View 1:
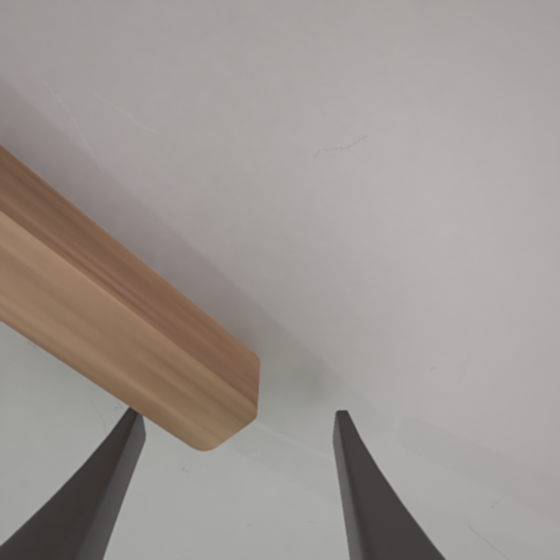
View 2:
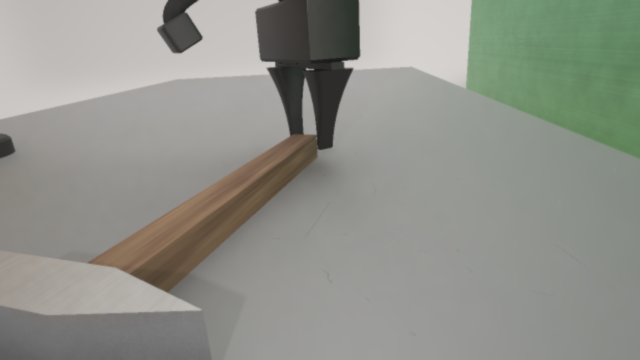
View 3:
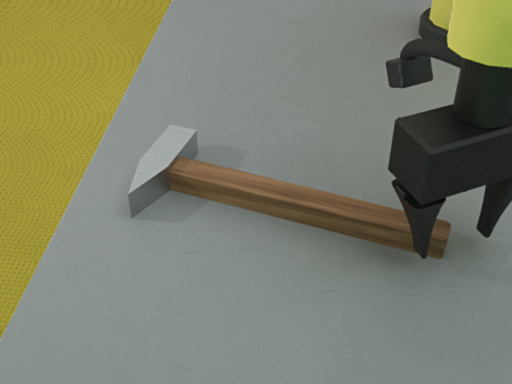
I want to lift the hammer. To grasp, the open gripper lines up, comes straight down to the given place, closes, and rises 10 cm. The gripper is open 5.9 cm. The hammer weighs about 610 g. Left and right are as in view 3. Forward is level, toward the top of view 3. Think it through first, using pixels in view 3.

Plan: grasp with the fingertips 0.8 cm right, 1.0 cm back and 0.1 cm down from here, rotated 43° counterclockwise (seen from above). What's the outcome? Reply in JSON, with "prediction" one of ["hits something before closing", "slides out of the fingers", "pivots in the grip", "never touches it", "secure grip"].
Open fingertips: (456, 276) and (471, 230)
Their height above the table: 1.1 cm
Way in: clear.
Between the pads: nothing. They close 0.8 cm to the side of it.
Answer: {"prediction": "never touches it"}
